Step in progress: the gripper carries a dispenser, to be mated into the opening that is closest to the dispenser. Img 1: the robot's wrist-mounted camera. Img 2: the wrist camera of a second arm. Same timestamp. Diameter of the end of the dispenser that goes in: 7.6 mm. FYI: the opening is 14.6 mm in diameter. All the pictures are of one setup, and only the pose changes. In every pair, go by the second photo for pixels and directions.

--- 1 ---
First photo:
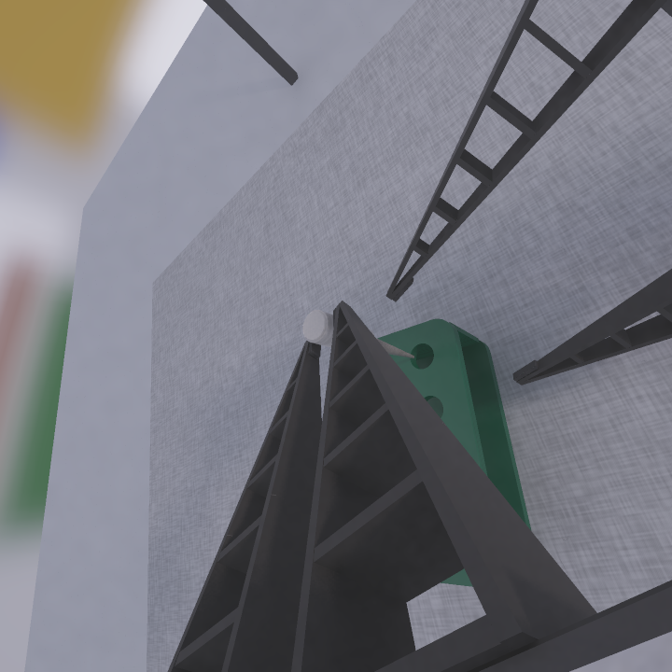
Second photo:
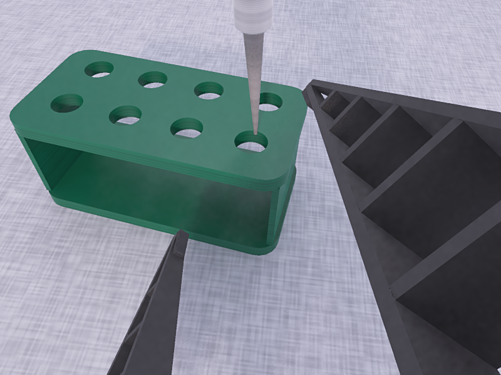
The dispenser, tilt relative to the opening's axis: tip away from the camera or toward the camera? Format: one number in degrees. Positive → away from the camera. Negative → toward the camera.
2

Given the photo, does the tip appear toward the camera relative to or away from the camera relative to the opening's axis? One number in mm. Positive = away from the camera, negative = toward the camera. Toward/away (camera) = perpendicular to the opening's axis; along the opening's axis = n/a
4

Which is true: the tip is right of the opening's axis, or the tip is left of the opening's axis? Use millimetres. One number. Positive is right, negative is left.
2
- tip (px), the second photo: x=255, y=133
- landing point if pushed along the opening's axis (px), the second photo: x=255, y=135
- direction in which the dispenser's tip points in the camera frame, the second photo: [0.02, 0.64, 0.77]

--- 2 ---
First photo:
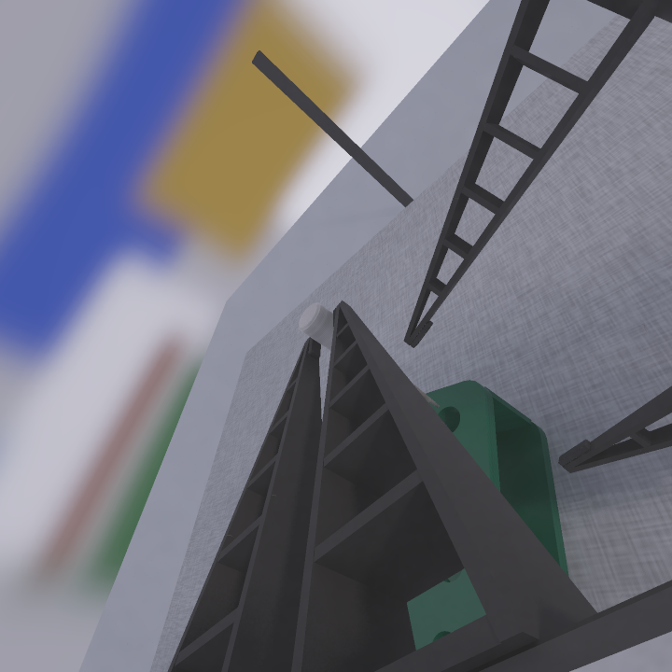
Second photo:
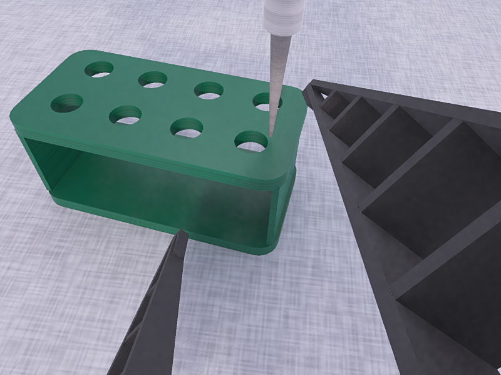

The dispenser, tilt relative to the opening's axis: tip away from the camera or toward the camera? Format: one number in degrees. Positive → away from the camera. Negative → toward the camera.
2

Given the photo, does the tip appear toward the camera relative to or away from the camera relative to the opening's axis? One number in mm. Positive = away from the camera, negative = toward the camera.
2

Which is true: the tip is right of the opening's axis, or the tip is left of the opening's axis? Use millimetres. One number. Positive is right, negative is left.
8
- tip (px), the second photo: x=270, y=135
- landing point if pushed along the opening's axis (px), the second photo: x=270, y=139
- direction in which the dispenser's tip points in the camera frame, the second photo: [-0.04, 0.63, 0.78]
